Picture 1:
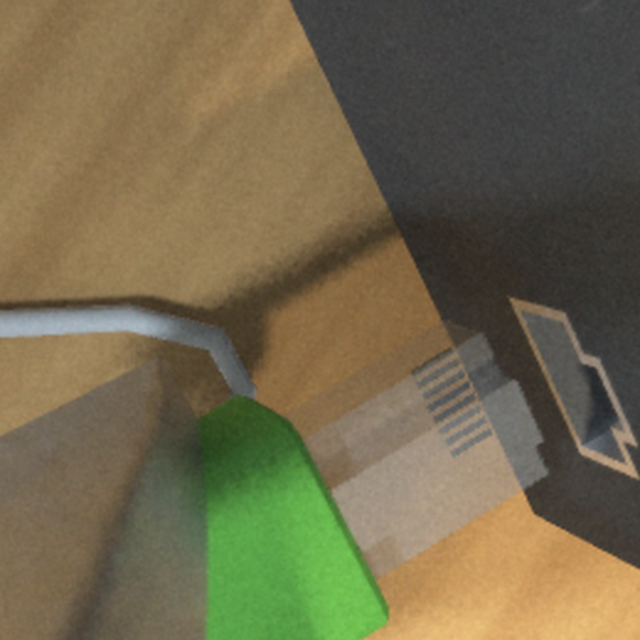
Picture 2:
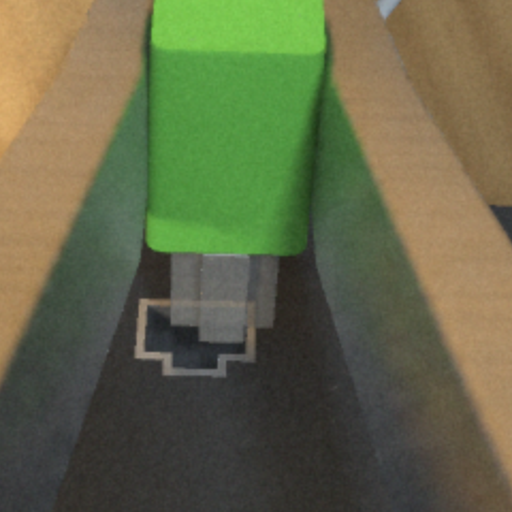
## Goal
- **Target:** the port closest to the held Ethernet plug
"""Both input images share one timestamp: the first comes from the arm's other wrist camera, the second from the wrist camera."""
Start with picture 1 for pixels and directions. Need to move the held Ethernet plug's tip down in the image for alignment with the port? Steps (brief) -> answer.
Tip at (497, 394), port at (573, 386)
Gap along the axis ≈ 5.6 mm
Pushed straight in, it lands at (563, 354)
Its miss has a component of 32.5 px up in the image
Scale that way ≈ 14.01 px/mm
Offset = 32.5 / 14.01 = 2.3 mm
=> Yes
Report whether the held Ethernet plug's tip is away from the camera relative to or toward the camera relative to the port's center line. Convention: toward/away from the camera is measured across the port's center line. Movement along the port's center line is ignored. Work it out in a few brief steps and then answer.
Picture 1: tip at (497, 394), port at (573, 386)
Picture 2: tip at (222, 305), port at (196, 329)
Let g be the gap along the axis, d the offset away from picture 1's camera, and s the offset downward in picture 1
s ≈ -2.3 mm
In picture 1 it looks 4.7 mm out along the axis: 0.95 g + 0.32 d = 4.7
In picture 2 it looks 2.8 mm out along the axis: 0.62 g + 0.72 d - 0.3 s = 2.8
Solving: g = 5.6 mm, d = -1.9 mm
=> Toward
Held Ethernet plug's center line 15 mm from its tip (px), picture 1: (318, 503)
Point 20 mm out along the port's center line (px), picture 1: (339, 529)
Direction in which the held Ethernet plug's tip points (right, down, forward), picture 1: [0.85, -0.51, 0.08]
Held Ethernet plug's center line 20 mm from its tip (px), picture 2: (229, 184)
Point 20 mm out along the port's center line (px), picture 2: (201, 213)
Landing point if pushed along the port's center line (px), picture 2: (220, 336)
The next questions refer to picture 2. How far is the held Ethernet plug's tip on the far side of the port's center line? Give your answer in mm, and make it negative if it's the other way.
-0.8
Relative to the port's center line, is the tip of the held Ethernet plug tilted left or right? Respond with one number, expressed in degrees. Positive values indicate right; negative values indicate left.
0
